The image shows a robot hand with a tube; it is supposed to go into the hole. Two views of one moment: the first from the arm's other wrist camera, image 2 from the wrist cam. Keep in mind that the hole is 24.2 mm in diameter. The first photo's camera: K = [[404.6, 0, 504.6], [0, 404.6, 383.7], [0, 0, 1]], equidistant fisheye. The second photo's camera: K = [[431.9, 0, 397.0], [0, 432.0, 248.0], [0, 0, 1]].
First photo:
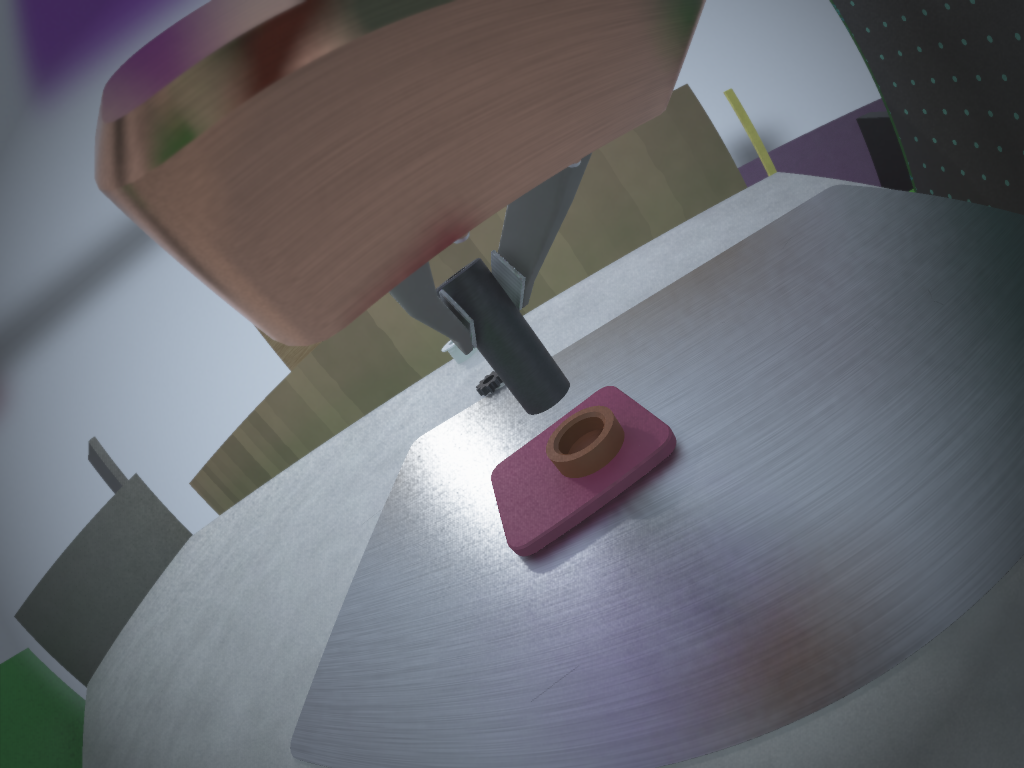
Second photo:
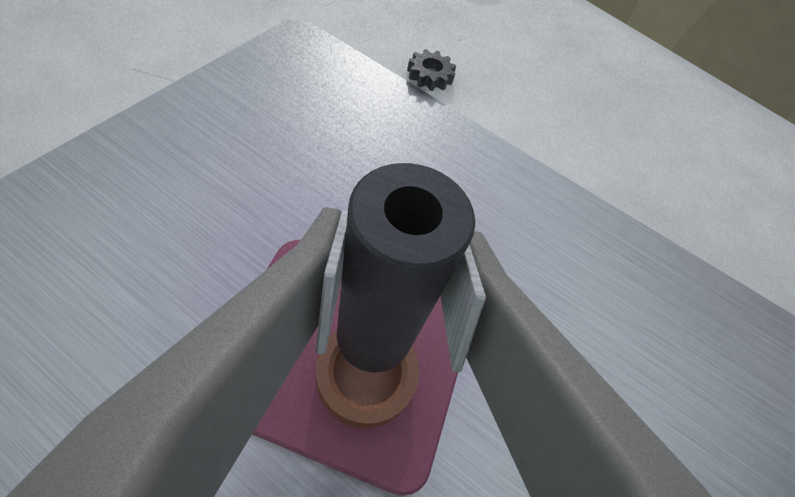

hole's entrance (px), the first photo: x=578, y=432
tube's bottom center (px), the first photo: x=547, y=396
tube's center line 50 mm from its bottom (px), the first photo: x=480, y=306
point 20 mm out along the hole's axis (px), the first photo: x=555, y=400
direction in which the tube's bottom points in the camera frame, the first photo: [0.58, 0.75, 0.32]
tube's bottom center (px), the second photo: x=374, y=334
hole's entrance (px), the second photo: x=368, y=368
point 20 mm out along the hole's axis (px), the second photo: x=374, y=350
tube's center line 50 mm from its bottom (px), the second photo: x=399, y=255
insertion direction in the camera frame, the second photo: [-0.15, 0.51, 0.85]
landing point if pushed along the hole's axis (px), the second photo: x=368, y=355
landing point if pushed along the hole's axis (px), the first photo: x=572, y=431
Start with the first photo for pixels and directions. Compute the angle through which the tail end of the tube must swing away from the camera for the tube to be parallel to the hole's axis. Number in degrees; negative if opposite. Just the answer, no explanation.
0
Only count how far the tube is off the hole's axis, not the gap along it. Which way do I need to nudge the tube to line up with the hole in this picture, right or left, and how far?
Right, 2 mm
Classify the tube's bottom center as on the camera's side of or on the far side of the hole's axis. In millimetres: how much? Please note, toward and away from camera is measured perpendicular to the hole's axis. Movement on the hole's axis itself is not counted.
far side, 4 mm
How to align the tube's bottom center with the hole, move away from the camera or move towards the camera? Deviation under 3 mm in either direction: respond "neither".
towards
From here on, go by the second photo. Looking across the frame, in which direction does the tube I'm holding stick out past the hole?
To the left.
